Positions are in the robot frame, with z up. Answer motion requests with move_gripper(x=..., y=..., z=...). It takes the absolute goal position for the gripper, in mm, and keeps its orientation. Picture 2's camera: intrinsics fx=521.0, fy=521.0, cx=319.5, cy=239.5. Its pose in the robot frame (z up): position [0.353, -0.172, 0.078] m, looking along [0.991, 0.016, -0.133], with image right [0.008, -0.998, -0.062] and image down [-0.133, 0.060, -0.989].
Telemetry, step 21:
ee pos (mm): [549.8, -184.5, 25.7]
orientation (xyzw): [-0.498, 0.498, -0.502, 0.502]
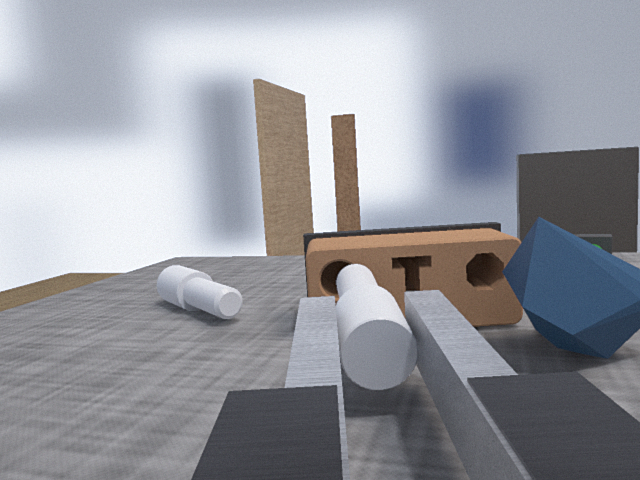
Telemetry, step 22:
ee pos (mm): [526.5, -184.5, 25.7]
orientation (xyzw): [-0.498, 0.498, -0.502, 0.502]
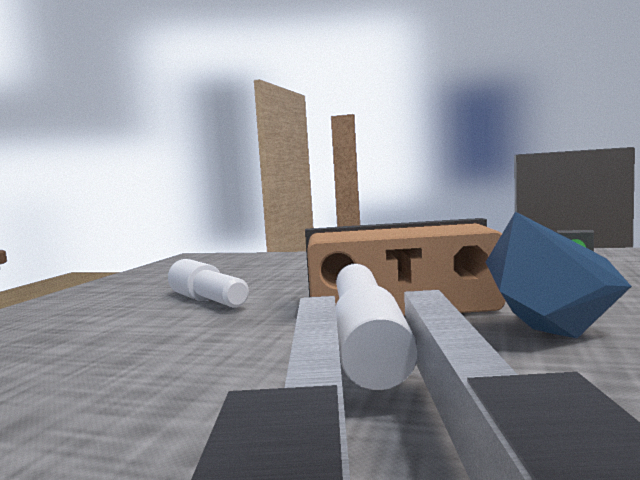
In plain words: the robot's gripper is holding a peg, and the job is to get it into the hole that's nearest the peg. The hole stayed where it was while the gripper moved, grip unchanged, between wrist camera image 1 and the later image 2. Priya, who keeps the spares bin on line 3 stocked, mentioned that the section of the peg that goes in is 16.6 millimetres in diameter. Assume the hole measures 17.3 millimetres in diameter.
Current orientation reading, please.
[-0.498, 0.498, -0.502, 0.502]
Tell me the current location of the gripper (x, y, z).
[526.5, -184.5, 25.7]
